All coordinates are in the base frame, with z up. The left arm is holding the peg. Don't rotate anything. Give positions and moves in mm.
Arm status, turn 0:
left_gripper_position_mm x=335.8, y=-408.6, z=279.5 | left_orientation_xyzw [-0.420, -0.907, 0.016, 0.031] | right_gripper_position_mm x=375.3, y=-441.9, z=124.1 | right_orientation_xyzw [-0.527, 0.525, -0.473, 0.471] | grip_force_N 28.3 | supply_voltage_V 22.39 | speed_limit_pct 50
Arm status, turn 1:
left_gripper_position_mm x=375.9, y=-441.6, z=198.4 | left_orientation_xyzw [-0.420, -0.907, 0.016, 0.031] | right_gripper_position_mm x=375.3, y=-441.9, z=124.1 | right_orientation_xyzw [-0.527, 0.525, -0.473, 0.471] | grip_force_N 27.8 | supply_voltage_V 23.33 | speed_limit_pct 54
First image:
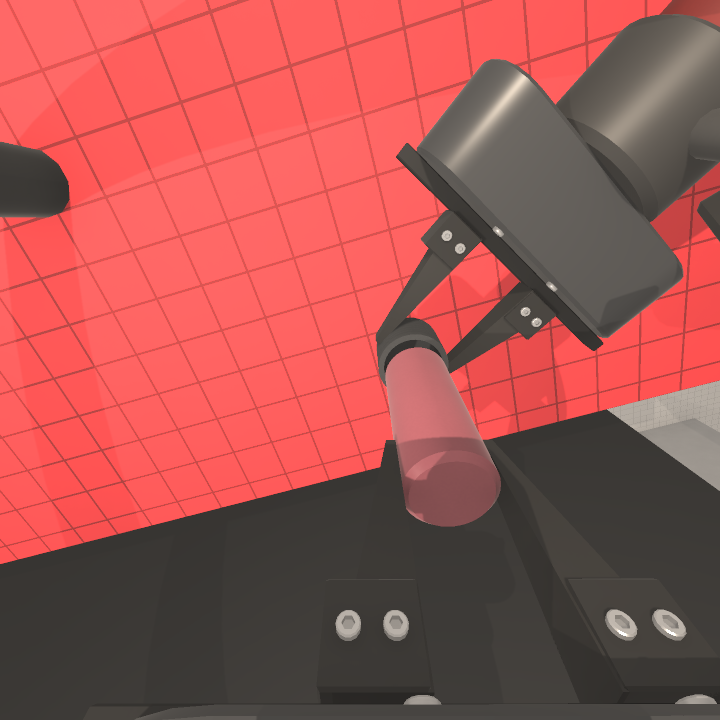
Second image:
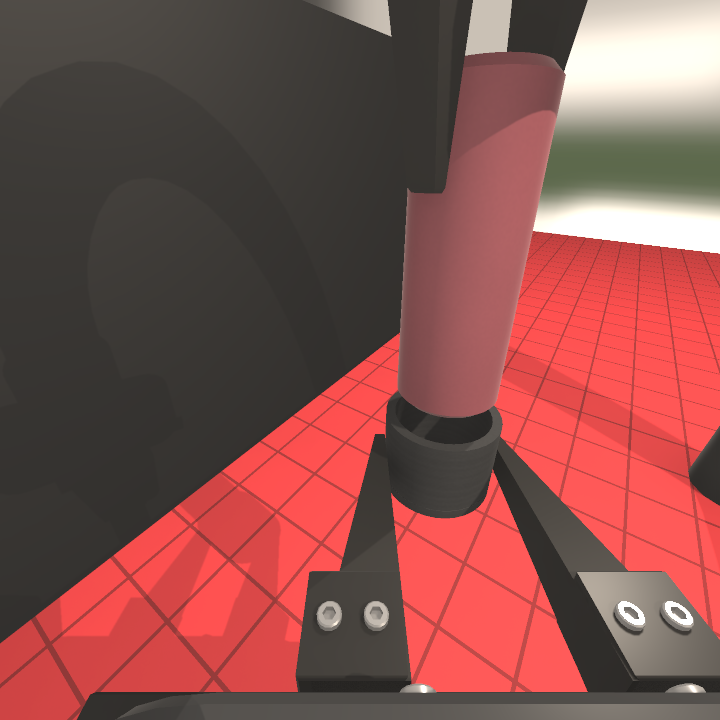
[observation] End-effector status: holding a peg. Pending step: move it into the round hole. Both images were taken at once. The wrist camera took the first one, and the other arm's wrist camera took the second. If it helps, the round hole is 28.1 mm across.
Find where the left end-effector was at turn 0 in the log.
x=335.8, y=-408.6, z=279.5
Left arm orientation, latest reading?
[-0.420, -0.907, 0.016, 0.031]
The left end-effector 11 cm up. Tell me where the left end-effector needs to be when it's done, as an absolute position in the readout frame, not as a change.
x=375.9, y=-441.6, z=308.4
